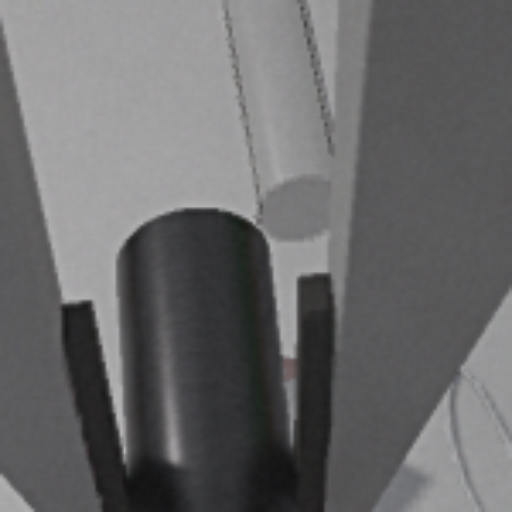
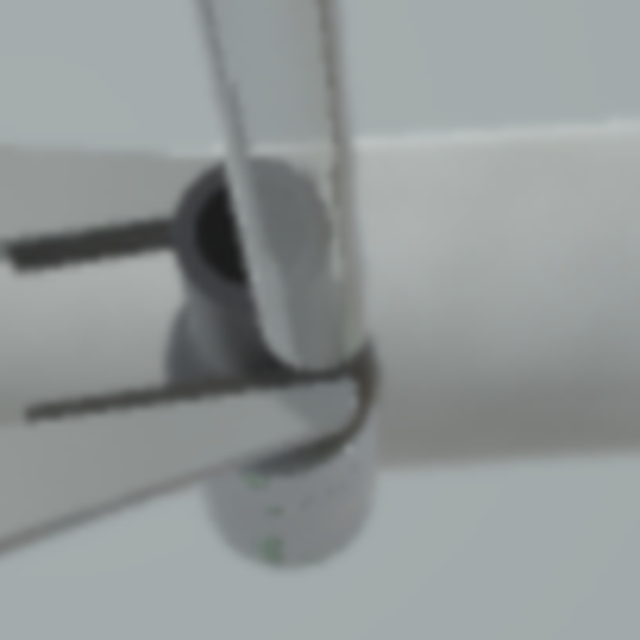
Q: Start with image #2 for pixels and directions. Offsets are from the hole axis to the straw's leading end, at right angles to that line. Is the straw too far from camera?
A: No
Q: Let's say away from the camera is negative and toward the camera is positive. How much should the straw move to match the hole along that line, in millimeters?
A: -11.6 mm
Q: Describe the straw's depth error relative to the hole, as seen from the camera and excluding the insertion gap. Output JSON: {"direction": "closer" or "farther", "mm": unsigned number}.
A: {"direction": "closer", "mm": 11.6}
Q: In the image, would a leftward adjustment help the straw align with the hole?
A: Yes
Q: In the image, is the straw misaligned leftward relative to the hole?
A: No
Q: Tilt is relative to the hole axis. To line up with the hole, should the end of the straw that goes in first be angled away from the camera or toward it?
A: away
